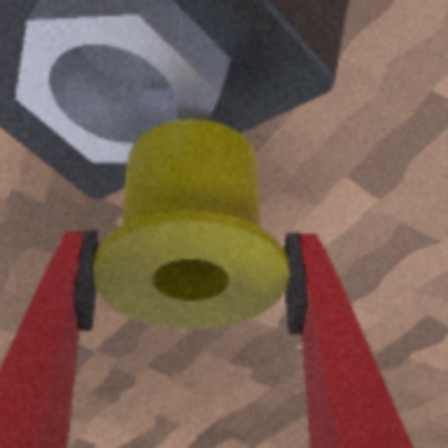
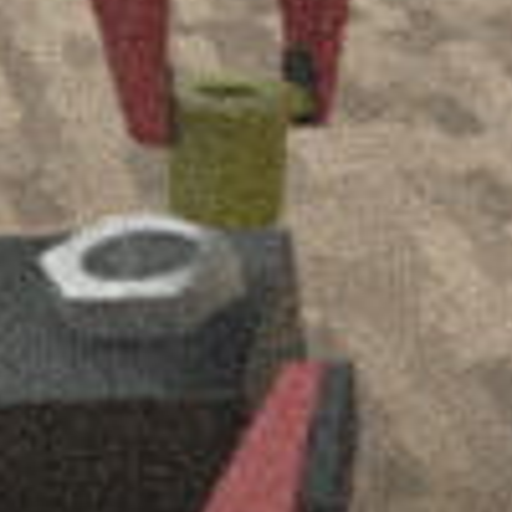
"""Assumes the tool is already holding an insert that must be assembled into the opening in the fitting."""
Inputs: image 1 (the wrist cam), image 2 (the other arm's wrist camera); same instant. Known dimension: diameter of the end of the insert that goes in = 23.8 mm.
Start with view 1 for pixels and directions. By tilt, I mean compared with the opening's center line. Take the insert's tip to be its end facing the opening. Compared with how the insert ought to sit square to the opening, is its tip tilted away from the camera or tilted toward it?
Away from the camera
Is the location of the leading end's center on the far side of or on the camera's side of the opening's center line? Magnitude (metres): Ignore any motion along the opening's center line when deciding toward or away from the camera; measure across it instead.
0.0038 m to the far side
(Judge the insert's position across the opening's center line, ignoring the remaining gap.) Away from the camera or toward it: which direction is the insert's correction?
Toward the camera.
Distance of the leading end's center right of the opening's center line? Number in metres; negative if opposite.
0.0178
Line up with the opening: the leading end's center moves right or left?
Left
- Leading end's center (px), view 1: (192, 165)
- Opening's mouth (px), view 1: (112, 97)
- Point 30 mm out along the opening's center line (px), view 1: (60, 226)
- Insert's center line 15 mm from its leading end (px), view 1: (191, 231)
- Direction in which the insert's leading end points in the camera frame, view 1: [0.03, -0.81, 0.59]
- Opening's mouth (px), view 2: (139, 254)
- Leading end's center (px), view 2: (225, 213)
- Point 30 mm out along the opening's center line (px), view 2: (113, 115)
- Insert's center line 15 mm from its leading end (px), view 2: (227, 141)
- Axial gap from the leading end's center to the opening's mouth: 0.0057 m
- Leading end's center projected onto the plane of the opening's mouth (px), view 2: (229, 238)
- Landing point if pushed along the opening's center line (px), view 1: (198, 143)
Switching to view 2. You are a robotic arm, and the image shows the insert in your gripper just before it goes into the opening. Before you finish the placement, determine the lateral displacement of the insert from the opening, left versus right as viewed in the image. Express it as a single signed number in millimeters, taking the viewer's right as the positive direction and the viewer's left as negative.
+18.2 mm
